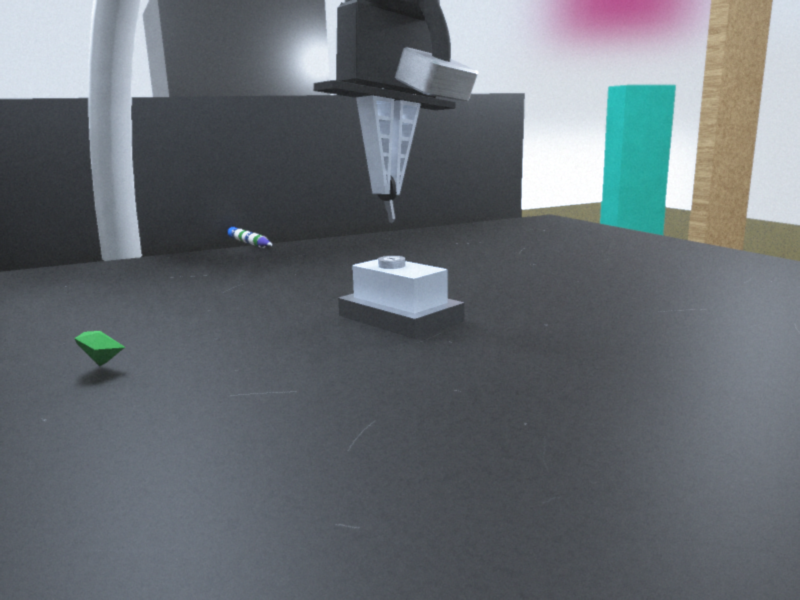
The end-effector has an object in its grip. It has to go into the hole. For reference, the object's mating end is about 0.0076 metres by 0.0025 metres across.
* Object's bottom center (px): (391, 222)
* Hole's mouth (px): (391, 258)
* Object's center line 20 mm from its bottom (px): (387, 198)
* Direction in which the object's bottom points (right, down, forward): [0.16, 0.94, 0.30]
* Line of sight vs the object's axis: 79 degrees
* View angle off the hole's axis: 78 degrees
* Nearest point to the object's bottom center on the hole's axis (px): (390, 221)
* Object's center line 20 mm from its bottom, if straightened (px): (390, 198)
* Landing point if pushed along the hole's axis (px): (392, 259)
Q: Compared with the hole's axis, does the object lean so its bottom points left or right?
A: Right
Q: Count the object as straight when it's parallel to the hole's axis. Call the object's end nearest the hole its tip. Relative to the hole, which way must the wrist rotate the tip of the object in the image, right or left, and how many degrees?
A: Left, 7 degrees
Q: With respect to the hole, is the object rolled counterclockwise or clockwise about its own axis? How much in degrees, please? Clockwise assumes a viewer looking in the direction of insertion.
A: Unclear from this view: somewhere between 18 degrees clockwise and 33 degrees counterclockwise. A closer look or another angle would help.
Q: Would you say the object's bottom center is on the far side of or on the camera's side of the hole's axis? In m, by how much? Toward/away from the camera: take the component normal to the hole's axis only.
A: Unclear from this view: probably between 0.006 m to the camera's side and 0.011 m to the far side. A closer look or another angle would help.
